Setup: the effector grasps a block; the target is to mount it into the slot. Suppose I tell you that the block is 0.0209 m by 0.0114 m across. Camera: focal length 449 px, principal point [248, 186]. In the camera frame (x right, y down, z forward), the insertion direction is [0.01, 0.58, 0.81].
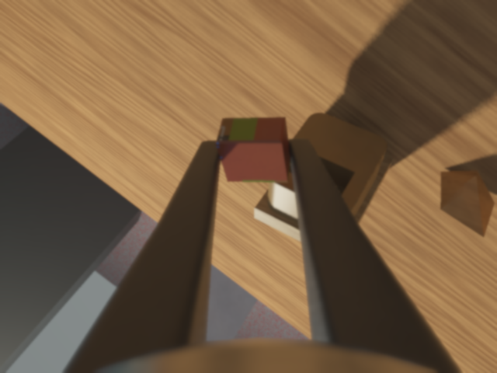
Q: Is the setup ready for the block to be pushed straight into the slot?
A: No. Swing the block's back end 9° right, pivoting on its leading end. Turn it 23° clockwise, as seen from its back end. Shift the block 21.7 mm right and 8.9 mm away from the camera. Then guide it straight in.
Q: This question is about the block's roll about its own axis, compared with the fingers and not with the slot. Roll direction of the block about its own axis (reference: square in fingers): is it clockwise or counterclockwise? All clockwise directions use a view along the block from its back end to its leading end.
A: clockwise
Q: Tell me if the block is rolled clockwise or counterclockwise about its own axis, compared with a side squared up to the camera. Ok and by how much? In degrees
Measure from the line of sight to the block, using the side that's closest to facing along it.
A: clockwise, 17°
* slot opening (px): [320, 171]
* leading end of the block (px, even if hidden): [259, 170]
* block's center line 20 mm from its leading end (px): [250, 129]
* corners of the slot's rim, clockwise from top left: [302, 148], [355, 172], [340, 196], [286, 170]
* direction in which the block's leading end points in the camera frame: [0.16, 0.62, 0.77]
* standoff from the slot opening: 8.0 mm
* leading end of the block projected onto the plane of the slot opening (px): [259, 184]
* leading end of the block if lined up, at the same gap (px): [323, 157]
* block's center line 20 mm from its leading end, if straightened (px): [260, 131]
